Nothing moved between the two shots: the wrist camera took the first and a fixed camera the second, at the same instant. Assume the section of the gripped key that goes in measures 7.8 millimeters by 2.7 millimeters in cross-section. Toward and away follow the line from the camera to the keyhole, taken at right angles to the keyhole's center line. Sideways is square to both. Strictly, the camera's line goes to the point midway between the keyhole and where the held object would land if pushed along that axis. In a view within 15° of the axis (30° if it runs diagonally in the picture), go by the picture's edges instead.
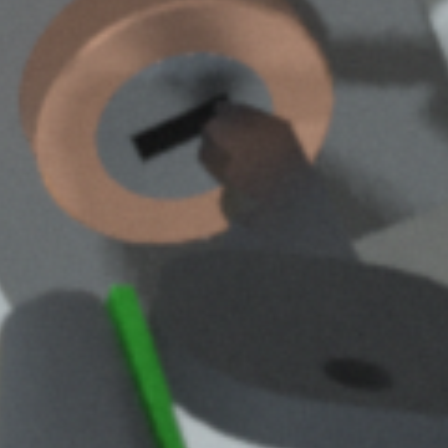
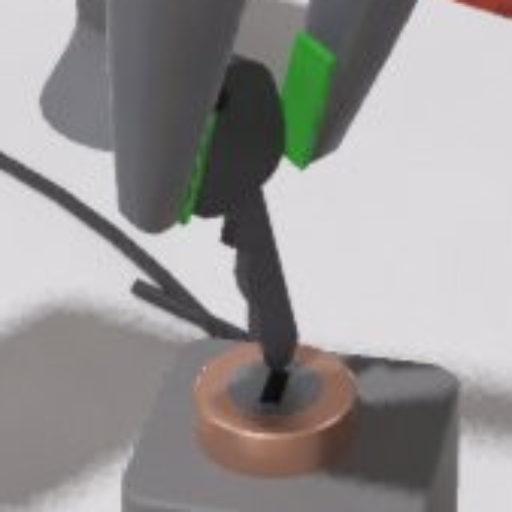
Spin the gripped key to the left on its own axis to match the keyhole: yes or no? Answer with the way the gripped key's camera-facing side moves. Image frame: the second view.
No

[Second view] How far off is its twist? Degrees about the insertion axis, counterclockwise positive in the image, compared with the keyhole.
-33

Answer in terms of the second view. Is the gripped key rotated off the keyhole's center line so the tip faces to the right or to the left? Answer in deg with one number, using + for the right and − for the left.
11

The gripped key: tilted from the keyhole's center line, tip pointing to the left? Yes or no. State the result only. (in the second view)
No

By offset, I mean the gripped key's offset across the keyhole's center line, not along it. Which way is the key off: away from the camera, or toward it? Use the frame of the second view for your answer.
away

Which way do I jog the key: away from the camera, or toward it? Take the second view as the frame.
toward
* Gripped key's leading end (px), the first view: (226, 117)
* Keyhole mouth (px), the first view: (183, 127)
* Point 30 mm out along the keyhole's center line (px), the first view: (300, 346)
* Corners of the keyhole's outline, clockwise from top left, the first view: (128, 136), (226, 91), (239, 119), (142, 163)
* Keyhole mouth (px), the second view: (275, 386)
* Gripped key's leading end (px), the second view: (278, 365)
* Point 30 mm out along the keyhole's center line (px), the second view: (272, 208)
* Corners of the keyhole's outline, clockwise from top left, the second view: (271, 368), (291, 371), (279, 404), (258, 402)
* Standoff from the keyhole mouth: 1 mm
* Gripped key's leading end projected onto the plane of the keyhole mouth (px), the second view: (278, 373)
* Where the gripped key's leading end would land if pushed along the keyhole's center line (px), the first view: (221, 108)
